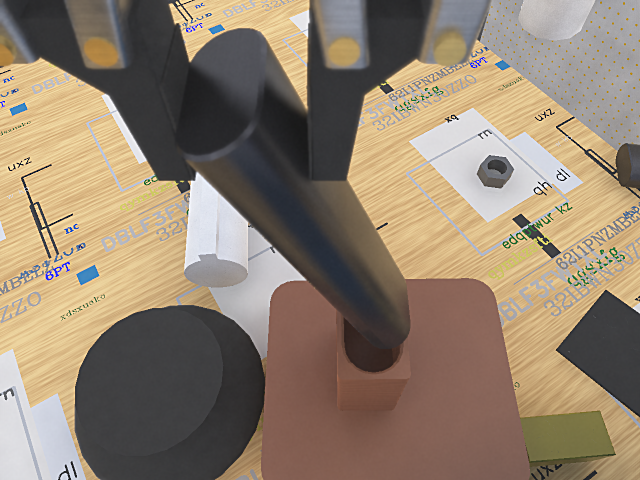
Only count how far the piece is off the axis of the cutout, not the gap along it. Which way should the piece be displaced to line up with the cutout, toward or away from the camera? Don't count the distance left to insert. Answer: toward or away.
toward
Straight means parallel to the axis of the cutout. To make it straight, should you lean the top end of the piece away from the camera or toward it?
away
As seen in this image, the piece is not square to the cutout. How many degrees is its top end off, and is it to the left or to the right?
19 degrees, to the left
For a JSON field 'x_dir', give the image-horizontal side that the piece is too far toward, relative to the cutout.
right
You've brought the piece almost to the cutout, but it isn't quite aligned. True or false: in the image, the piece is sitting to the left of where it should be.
False
